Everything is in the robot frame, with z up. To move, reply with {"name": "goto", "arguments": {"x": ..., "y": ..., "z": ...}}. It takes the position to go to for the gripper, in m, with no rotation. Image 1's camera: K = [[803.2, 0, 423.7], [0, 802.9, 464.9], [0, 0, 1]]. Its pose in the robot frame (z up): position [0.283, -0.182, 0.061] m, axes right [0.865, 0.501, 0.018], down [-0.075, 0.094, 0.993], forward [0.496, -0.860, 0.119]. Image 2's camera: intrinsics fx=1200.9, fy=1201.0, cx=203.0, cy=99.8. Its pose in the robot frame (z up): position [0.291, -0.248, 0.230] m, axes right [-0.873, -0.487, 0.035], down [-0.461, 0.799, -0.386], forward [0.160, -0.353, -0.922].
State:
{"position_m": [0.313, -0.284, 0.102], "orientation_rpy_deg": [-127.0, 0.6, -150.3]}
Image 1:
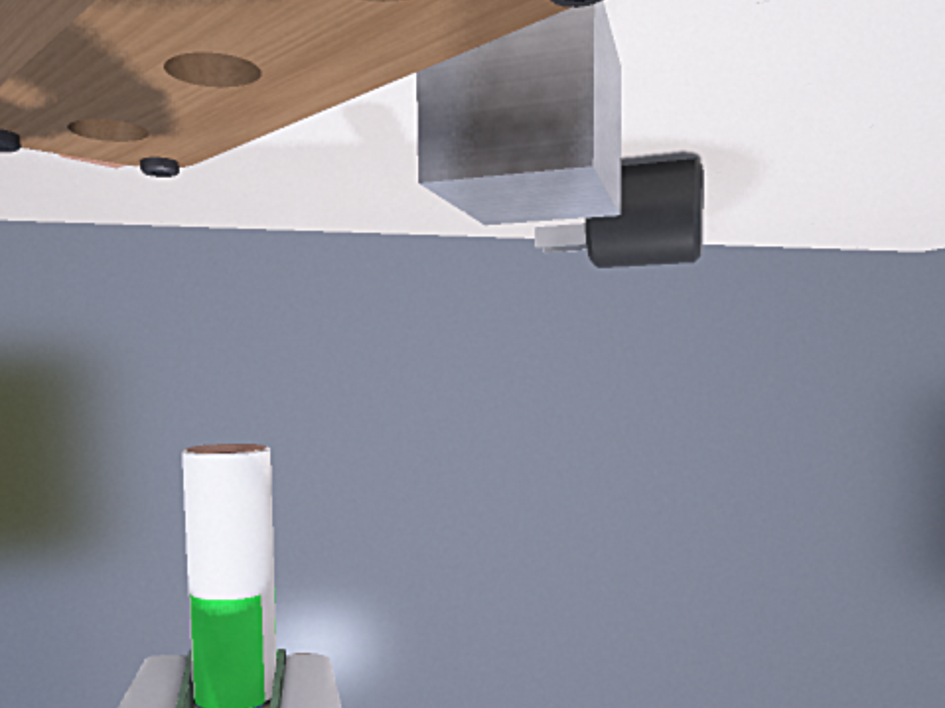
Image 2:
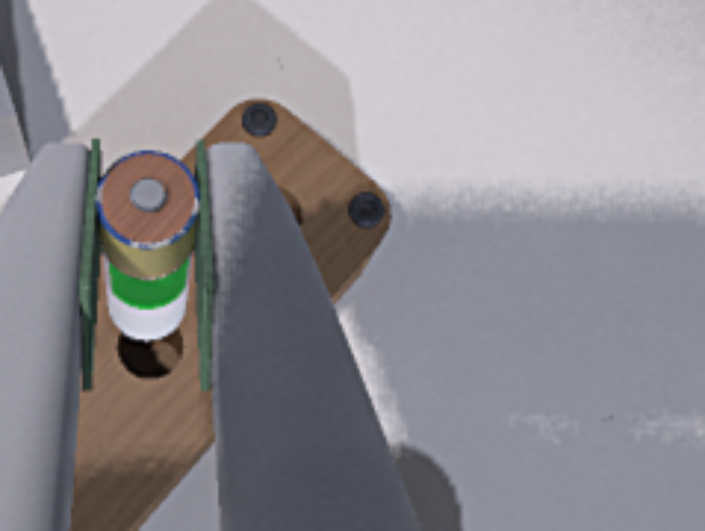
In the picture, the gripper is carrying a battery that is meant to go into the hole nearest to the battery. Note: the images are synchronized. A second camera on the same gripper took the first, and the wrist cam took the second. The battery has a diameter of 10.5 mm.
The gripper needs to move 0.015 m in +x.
{"name": "goto", "arguments": {"x": 0.328, "y": -0.284, "z": 0.102}}
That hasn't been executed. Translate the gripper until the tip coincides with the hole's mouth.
{"name": "goto", "arguments": {"x": 0.314, "y": -0.287, "z": 0.057}}
